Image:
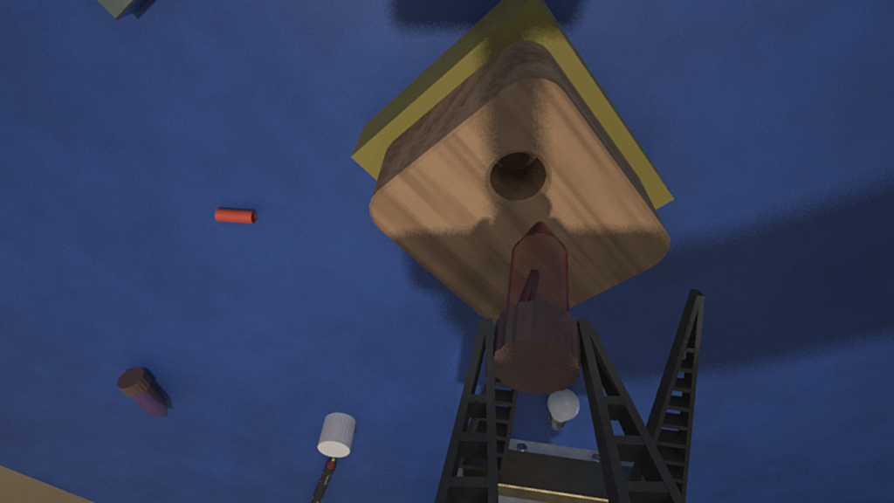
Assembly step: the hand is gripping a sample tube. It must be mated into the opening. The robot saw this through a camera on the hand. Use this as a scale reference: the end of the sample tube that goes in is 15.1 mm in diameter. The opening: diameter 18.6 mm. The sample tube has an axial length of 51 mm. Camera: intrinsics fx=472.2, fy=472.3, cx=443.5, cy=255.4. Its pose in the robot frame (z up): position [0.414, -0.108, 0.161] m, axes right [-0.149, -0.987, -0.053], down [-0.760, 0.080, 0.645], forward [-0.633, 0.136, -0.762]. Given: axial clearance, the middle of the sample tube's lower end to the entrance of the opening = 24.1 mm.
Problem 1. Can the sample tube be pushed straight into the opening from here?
No. Swing the sample tube's back end 7 deg right, pivoting on its tip. Move the sample tube 4.7 mm left and 2.3 mm closer to the camera. Then slide it straight in.
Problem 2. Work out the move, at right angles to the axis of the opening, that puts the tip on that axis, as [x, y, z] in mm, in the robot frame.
[1.9, 4.9, 0.0]
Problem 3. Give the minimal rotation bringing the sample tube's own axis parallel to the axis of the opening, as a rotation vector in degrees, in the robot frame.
[7, -1, 0]
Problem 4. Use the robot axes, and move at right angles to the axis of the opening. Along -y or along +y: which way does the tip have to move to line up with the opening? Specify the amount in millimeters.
4.9 mm +y
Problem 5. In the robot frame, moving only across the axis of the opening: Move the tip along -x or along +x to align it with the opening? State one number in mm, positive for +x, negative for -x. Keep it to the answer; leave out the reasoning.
1.9
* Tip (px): (540, 226)
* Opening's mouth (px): (518, 180)
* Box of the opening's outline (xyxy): [490, 154, 546, 203]
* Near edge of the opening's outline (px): (514, 155)
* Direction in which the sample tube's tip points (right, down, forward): [0.18, -0.64, 0.75]
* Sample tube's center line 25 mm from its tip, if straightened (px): (550, 285)
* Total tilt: 7 deg
